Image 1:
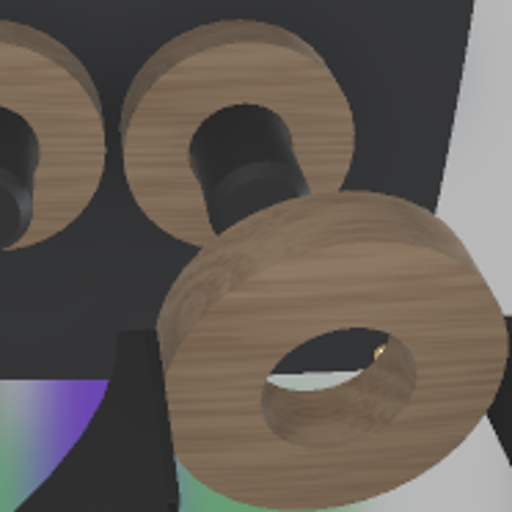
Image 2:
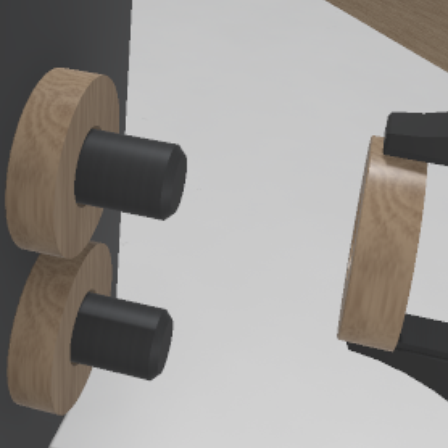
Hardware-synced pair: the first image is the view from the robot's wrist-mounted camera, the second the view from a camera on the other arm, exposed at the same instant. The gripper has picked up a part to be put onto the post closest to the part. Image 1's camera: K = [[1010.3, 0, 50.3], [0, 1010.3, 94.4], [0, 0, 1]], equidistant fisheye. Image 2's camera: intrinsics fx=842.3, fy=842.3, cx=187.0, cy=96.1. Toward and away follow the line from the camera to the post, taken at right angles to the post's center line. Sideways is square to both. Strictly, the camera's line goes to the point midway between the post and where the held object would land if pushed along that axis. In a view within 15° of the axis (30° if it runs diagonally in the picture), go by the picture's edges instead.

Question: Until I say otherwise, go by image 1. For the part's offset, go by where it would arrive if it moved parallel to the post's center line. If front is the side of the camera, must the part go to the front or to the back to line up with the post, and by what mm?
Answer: To the back, 6.4 mm.
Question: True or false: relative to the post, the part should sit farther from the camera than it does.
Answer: True
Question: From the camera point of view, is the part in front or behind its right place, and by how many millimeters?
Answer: In front, 6.4 mm
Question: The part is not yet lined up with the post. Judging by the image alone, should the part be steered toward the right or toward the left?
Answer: Toward the left
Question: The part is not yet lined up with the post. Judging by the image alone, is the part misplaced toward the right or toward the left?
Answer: Toward the right
